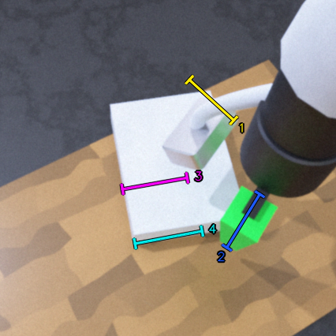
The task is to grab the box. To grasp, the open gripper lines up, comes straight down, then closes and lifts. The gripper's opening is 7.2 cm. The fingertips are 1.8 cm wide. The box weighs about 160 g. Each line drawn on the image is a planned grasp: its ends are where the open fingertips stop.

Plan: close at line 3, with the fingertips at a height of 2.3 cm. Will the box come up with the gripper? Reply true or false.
false
